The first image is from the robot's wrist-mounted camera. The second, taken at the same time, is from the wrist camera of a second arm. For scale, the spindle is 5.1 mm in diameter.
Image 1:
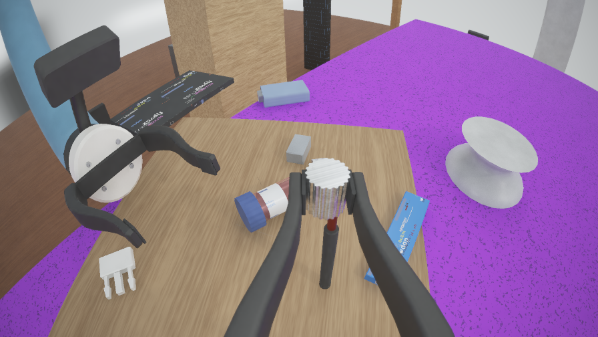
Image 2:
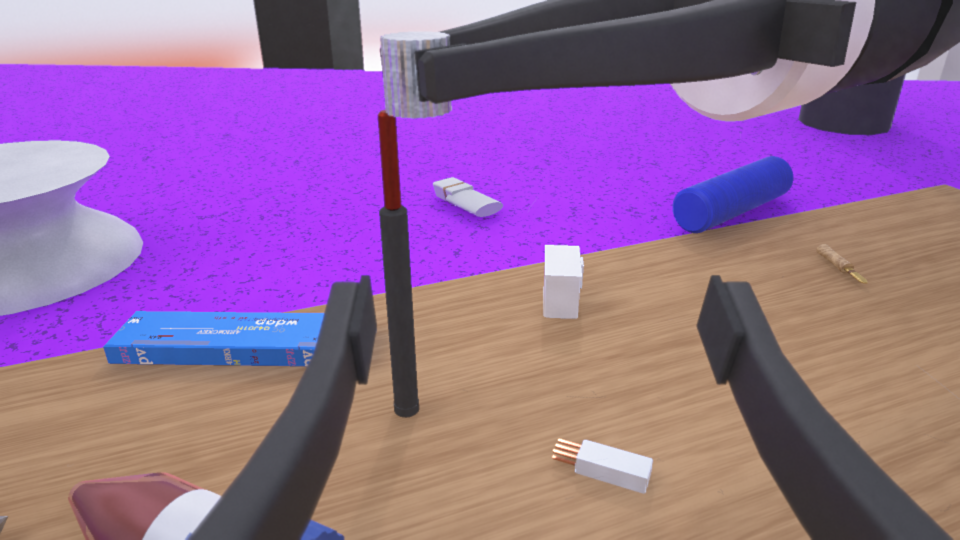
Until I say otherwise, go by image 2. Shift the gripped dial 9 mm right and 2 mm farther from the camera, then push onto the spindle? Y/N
No. That move goes the wrong way. Move the gripped dial 9 mm left and 2 mm farther from the camera. Then slide it straight on.
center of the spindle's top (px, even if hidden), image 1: (335, 192)
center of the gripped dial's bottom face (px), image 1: (324, 204)
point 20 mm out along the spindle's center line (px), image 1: (338, 159)
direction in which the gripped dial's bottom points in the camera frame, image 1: [0.00, 0.74, 0.67]
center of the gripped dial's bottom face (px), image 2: (418, 110)
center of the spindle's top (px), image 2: (386, 110)
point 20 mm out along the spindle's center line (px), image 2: (381, 33)
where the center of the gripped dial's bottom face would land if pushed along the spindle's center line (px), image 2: (418, 111)
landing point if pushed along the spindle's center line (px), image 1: (324, 204)
